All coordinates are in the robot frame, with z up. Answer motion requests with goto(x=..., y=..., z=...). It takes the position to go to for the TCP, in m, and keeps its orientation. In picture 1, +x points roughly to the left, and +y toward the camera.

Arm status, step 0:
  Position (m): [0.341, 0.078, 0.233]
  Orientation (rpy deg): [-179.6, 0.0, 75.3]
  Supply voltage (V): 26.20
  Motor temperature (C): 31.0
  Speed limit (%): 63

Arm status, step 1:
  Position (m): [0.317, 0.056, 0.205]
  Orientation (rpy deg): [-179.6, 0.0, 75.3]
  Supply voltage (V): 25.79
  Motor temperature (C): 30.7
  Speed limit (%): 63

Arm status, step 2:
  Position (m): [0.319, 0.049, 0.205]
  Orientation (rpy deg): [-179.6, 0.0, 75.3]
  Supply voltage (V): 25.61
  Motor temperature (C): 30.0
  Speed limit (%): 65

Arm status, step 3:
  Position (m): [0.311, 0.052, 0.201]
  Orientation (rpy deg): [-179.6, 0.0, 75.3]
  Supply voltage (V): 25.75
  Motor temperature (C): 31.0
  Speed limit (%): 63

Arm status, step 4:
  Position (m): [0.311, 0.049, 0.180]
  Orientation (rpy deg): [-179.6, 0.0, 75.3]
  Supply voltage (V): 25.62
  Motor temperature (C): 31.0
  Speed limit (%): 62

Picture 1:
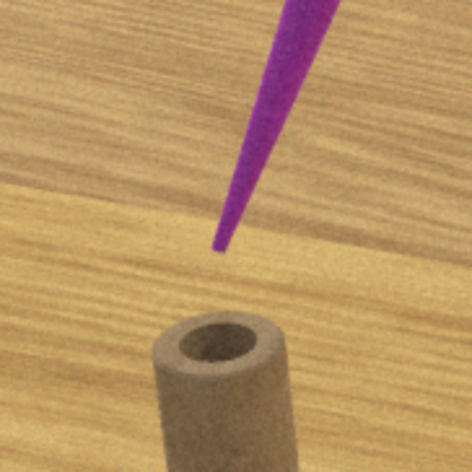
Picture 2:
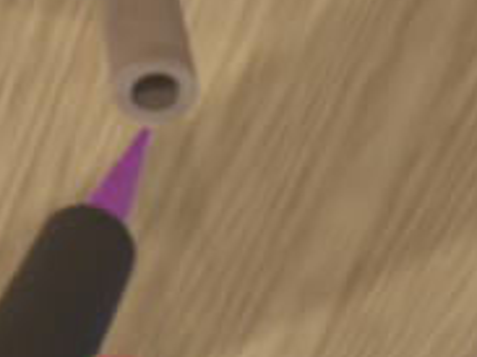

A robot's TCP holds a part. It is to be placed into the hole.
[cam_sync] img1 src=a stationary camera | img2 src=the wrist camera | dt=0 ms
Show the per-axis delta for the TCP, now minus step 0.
[-0.030, -0.029, -0.053]

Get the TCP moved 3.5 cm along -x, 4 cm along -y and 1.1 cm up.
goto(x=0.276, y=0.009, z=0.191)
